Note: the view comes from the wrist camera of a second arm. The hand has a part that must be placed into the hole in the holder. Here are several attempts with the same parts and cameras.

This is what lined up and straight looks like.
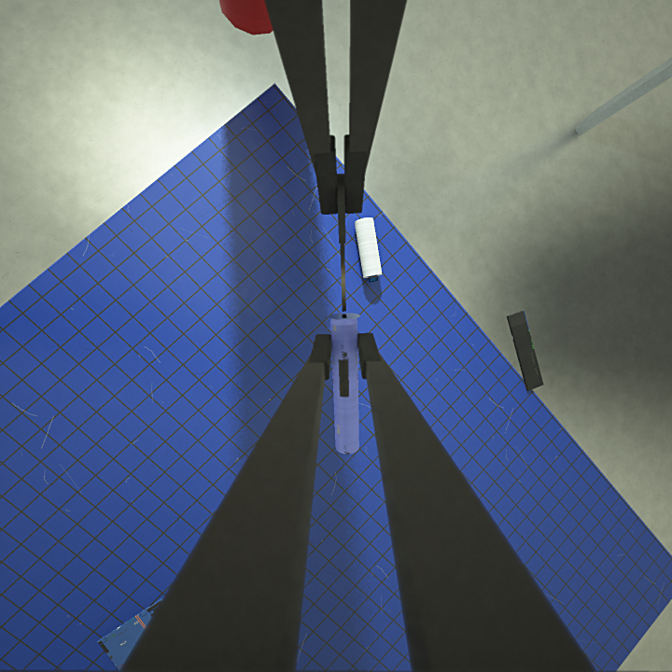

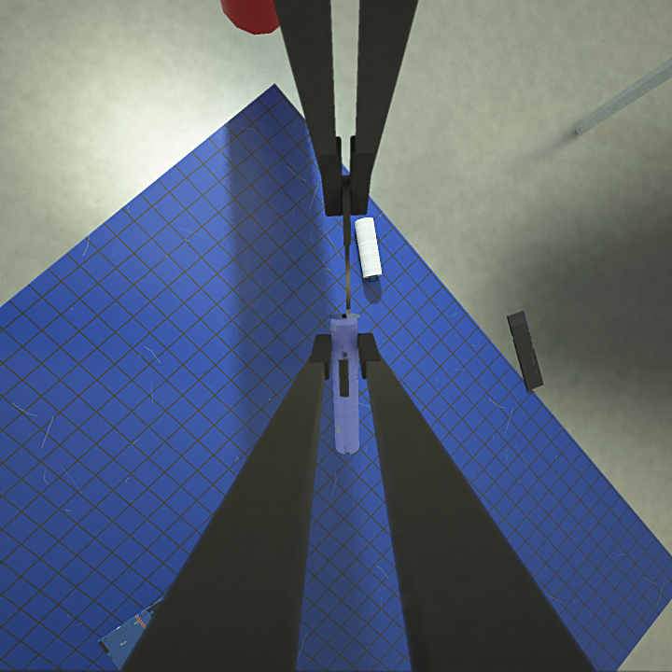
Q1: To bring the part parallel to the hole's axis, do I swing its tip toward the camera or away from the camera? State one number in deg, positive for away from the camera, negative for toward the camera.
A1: 0
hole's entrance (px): (344, 316)
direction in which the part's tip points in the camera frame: [0.03, 0.96, 0.27]

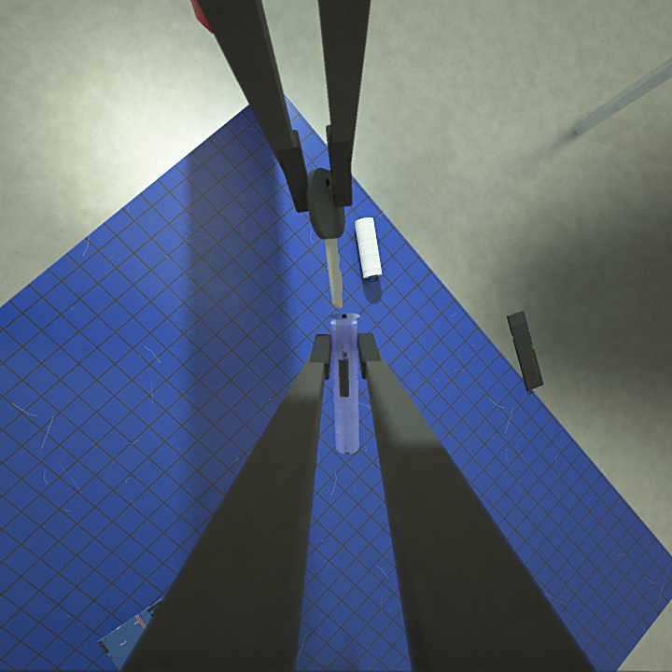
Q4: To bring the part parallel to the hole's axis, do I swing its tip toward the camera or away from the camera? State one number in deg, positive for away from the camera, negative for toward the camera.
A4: 0
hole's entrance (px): (344, 316)
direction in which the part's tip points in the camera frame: [0.12, 0.95, 0.27]

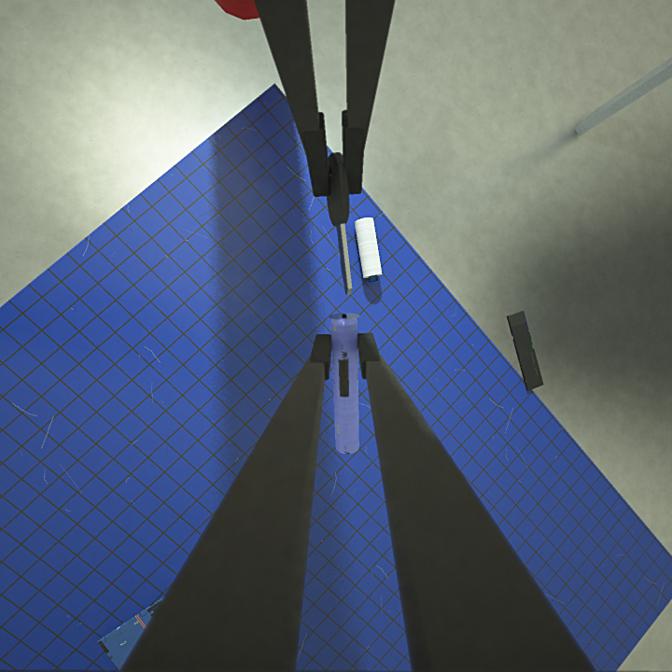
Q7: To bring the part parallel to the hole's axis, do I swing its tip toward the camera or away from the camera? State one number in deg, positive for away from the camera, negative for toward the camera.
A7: 0
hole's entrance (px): (344, 316)
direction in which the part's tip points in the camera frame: [0.13, 0.96, 0.26]

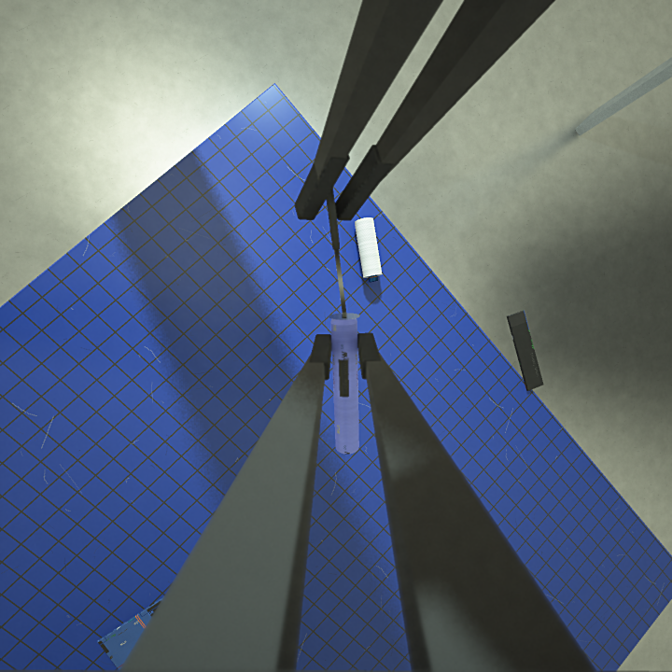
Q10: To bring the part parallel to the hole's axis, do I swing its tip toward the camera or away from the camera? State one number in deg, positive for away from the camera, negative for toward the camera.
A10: 0
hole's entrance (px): (344, 316)
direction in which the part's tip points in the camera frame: [0.13, 0.95, 0.27]

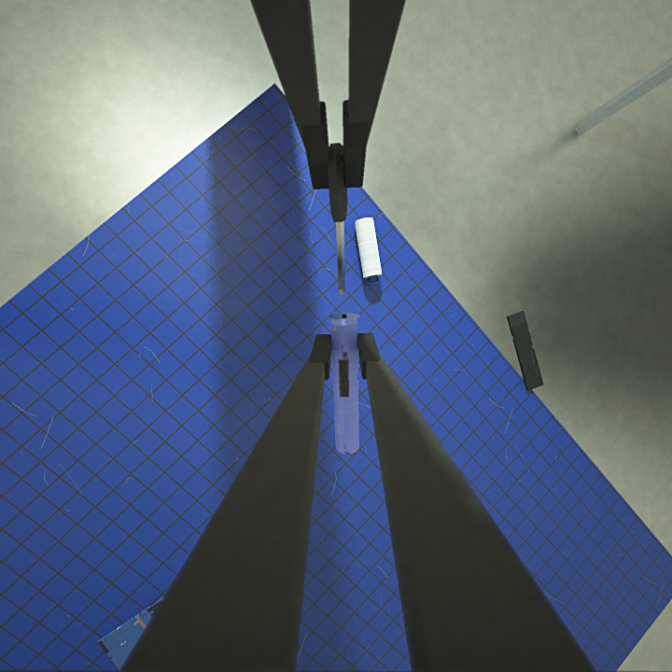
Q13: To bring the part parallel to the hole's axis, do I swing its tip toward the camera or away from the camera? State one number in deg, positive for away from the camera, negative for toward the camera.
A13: -8
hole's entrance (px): (344, 316)
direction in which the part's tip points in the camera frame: [0.04, 0.92, 0.40]

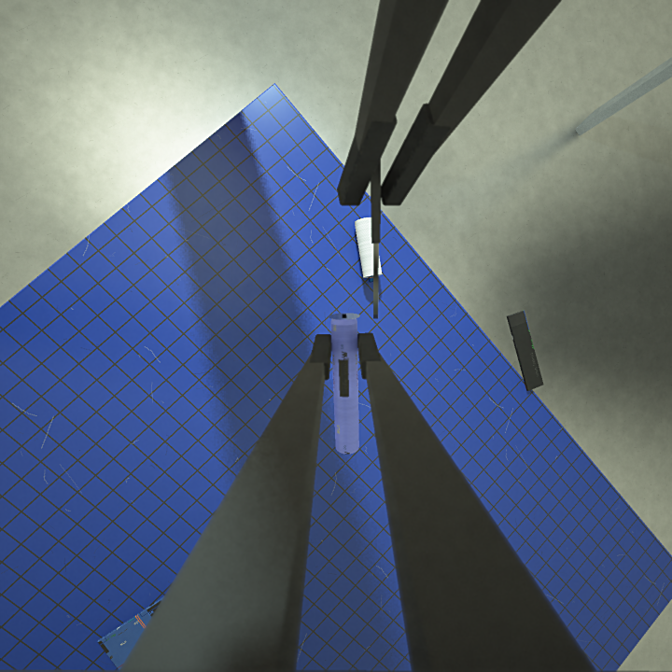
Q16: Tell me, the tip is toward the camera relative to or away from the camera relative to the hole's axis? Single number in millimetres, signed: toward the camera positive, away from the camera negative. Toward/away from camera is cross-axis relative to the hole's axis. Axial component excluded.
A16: +16.3
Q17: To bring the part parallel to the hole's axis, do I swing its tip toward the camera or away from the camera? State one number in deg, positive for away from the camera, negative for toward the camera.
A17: -8
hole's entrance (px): (344, 316)
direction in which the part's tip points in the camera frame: [0.05, 0.91, 0.40]

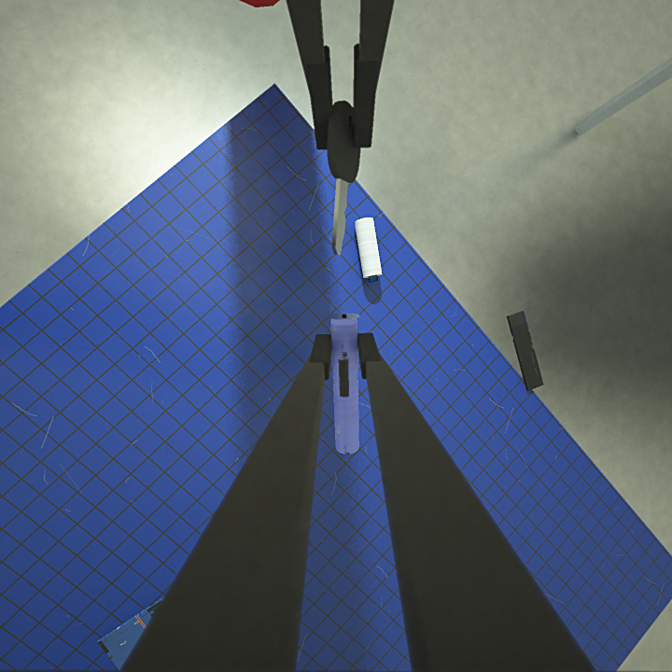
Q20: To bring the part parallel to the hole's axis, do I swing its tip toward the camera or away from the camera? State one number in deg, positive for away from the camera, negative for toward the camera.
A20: -2
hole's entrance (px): (344, 316)
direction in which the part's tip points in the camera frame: [-0.08, 0.95, 0.30]
